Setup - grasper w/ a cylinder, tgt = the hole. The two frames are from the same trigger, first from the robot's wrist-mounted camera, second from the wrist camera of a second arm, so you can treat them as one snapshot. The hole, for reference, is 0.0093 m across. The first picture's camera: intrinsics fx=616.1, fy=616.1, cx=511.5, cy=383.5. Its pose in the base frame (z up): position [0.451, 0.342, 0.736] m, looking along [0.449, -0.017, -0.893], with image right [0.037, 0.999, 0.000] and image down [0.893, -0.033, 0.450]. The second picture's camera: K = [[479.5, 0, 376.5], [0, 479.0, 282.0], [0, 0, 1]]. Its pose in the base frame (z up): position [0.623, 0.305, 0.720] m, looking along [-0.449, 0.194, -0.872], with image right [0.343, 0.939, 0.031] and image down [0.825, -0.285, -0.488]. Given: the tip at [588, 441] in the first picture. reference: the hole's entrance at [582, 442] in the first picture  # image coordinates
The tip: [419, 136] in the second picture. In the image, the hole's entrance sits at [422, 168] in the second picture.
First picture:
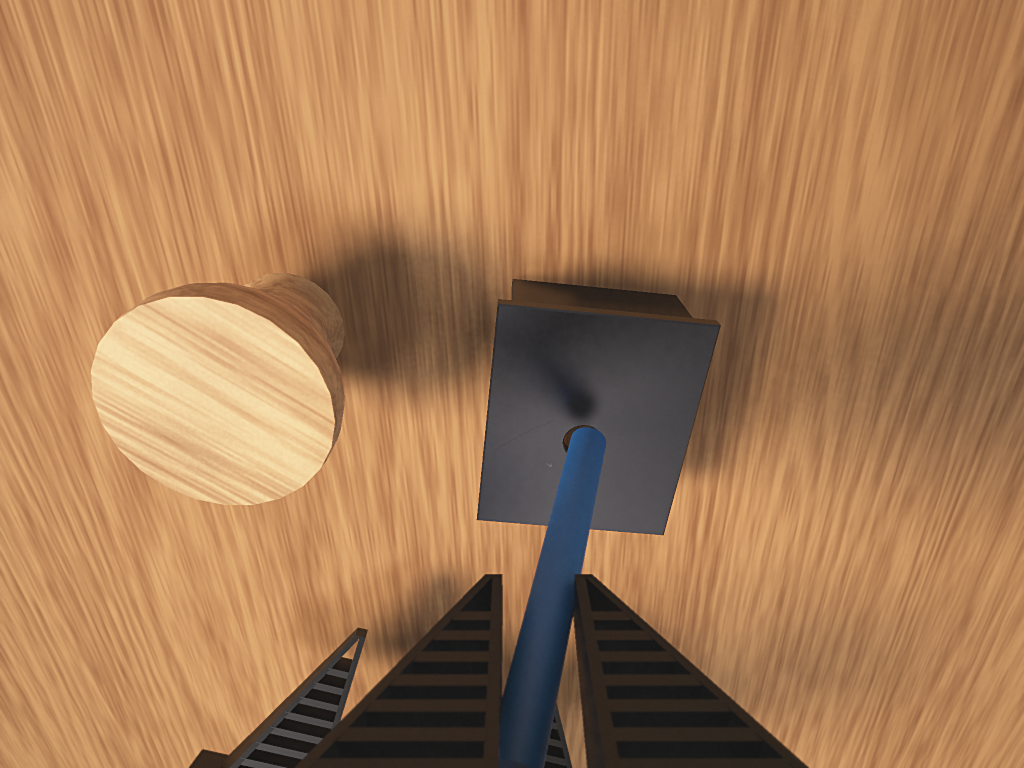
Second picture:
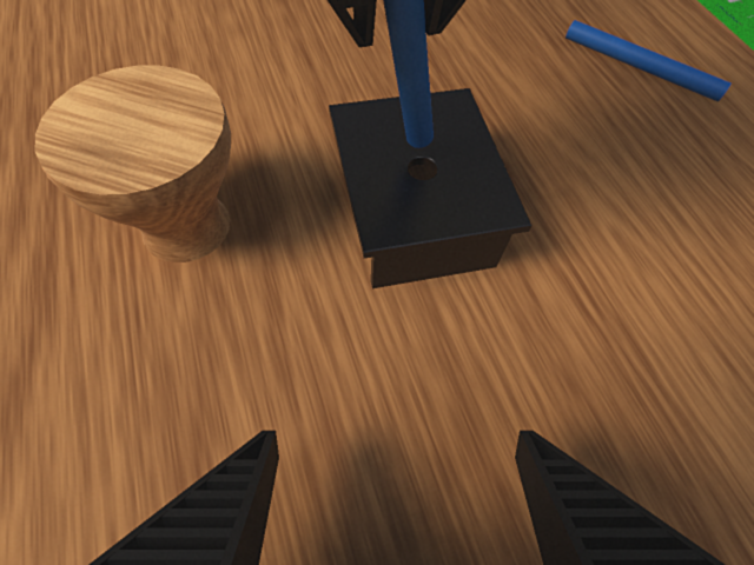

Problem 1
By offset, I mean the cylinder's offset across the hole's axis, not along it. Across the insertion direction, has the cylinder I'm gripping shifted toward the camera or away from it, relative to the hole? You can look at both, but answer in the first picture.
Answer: It has shifted toward the camera.
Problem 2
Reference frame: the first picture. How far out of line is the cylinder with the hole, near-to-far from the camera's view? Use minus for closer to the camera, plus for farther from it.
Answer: -5 mm
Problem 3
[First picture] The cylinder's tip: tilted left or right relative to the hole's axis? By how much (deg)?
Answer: 16° right
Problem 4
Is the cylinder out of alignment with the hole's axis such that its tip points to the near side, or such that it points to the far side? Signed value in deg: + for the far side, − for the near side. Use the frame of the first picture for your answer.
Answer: -6
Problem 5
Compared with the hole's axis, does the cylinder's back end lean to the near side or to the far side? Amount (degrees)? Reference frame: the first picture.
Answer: 6° to the far side
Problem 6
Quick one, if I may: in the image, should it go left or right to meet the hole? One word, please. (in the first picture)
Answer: left
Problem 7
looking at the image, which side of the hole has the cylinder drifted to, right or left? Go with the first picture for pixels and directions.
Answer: right
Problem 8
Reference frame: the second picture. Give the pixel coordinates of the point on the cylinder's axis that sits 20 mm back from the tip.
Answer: [414, 92]
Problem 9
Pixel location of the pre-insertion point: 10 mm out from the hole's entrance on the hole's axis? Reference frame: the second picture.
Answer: [426, 144]
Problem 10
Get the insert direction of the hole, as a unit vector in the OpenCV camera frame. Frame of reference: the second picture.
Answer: [-0.03, 0.49, 0.87]
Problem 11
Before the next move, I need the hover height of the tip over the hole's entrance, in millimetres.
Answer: 8
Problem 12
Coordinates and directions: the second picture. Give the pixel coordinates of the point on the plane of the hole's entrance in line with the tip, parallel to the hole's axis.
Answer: [417, 155]
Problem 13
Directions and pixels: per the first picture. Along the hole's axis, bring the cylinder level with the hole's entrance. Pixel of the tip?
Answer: [584, 423]
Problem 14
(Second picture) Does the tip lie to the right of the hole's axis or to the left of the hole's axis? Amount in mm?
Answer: 2 mm left
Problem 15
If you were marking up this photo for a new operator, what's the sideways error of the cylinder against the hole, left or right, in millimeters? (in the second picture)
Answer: Left, 2 mm
